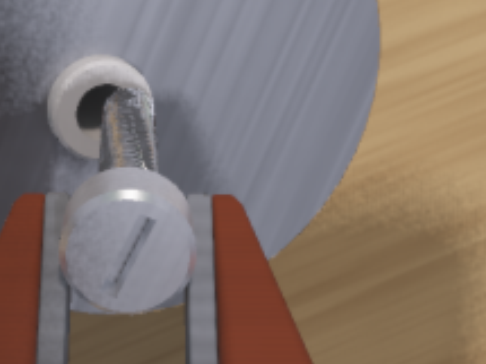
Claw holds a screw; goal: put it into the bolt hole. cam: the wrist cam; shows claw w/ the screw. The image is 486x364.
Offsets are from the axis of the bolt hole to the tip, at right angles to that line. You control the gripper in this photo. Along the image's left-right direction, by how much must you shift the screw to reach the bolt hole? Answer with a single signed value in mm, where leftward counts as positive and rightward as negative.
+1.8 mm
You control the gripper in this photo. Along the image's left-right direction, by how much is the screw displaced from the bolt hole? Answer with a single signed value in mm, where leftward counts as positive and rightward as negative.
-1.8 mm
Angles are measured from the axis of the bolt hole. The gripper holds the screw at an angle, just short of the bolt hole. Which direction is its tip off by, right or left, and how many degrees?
Right, 18.0 degrees
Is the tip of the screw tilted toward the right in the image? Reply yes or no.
yes
